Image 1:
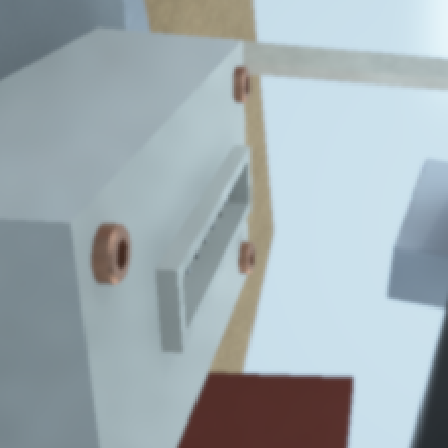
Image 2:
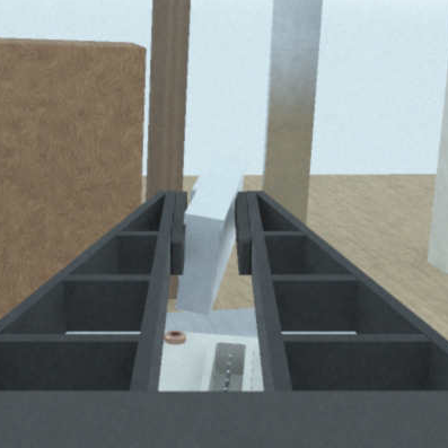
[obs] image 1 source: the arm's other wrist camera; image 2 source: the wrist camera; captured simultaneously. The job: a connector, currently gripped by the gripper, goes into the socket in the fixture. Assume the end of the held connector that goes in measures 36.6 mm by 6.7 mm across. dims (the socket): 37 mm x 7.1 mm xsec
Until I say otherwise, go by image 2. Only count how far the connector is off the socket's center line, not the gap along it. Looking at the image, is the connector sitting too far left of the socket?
Yes
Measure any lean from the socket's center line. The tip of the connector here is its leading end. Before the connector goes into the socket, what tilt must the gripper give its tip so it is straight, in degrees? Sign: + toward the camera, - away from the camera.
+7°
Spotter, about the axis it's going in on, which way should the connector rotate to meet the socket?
Counterclockwise
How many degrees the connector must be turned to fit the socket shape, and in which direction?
4° counterclockwise
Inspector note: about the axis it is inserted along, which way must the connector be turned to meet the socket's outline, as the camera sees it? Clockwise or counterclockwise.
counterclockwise
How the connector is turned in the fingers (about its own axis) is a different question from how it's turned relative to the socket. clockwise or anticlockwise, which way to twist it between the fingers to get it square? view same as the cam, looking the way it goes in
anticlockwise
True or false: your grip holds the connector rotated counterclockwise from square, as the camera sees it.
False
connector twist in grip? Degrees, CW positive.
+9°
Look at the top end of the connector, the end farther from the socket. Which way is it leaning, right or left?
Right
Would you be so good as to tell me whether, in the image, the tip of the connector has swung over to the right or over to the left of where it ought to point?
It has swung 5° over to the left.
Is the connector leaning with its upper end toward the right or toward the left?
Its upper end is leaning toward the right.
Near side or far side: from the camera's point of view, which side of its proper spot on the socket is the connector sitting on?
Near side
